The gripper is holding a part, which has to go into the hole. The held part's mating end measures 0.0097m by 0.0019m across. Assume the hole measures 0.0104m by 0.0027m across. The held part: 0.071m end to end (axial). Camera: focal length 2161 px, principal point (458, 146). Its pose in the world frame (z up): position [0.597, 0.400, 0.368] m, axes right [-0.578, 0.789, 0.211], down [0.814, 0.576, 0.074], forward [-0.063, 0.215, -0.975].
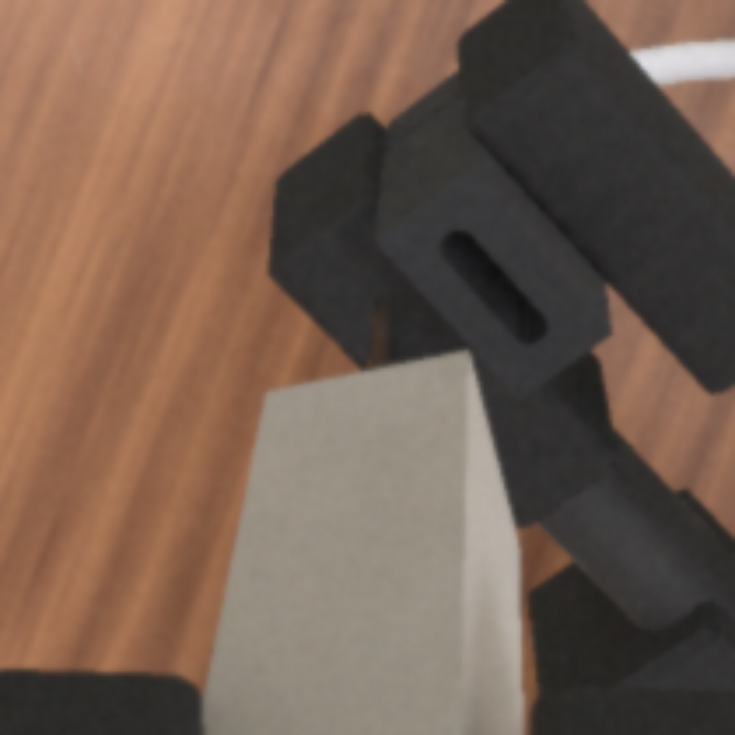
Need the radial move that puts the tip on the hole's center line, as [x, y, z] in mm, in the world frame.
[-5.1, 3.5, 2.0]

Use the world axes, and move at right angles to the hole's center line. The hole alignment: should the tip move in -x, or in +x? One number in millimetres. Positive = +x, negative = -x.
-5.1

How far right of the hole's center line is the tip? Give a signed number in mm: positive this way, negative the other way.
-6.1

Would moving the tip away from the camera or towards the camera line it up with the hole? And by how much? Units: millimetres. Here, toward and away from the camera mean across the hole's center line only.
2.4 mm towards

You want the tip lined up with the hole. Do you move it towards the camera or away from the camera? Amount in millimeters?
2.4 mm towards

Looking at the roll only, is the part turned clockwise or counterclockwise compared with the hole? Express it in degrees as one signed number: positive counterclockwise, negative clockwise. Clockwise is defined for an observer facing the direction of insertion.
-26

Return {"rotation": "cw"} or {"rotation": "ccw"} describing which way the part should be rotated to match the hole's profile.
{"rotation": "ccw"}

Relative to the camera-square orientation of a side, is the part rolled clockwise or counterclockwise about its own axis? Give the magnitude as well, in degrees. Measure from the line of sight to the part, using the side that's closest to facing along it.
18° counterclockwise

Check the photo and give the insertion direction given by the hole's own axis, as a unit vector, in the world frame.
[-0.36, 0.00, -0.93]

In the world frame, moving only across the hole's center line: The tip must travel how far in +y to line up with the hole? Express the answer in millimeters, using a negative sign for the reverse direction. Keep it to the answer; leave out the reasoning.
3.5

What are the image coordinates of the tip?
(403, 353)

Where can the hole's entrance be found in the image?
(494, 287)

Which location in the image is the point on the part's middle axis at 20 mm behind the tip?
(391, 506)

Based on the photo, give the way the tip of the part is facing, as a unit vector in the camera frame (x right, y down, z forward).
[0.01, -0.36, 0.93]

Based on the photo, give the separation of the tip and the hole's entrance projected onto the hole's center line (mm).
6.0

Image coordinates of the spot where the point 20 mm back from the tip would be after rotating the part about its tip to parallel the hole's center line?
(391, 506)

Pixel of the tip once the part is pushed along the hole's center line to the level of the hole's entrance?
(406, 314)

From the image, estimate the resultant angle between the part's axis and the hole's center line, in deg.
0
